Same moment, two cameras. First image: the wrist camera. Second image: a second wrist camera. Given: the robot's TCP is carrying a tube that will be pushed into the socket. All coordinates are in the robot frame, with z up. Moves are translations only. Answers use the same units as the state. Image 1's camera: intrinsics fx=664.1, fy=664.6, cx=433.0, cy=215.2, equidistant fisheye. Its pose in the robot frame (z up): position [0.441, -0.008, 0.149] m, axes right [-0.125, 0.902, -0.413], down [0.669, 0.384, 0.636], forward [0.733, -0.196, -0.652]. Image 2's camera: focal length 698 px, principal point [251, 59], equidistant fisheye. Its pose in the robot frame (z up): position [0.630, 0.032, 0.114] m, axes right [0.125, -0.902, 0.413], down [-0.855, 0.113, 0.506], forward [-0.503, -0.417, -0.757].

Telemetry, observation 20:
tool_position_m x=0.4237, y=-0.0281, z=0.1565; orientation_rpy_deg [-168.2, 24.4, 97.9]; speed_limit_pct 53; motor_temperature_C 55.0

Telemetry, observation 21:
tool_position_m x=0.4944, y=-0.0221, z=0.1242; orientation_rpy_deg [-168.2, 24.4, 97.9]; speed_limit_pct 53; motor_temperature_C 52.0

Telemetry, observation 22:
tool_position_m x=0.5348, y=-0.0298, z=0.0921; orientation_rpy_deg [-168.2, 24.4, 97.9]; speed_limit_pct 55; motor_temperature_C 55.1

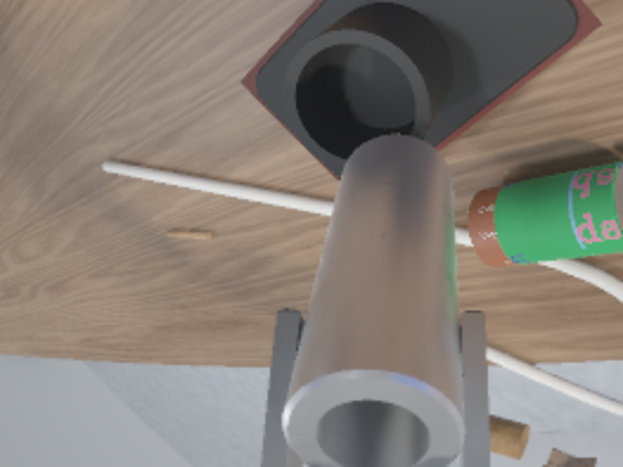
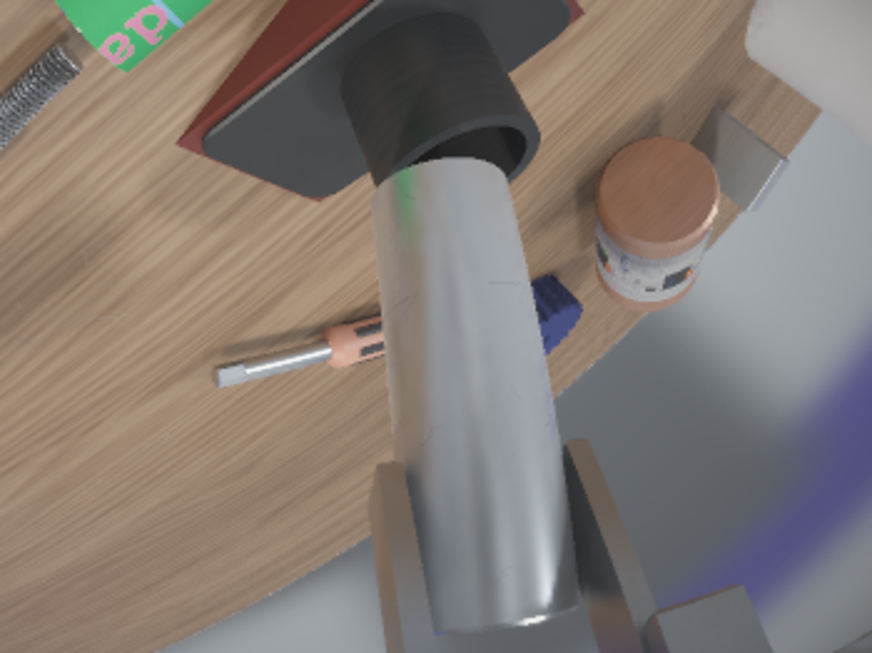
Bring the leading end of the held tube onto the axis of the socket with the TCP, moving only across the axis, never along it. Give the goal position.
x=0.5238, y=-0.0462, z=0.0921
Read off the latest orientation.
[-168.2, 24.4, 97.9]
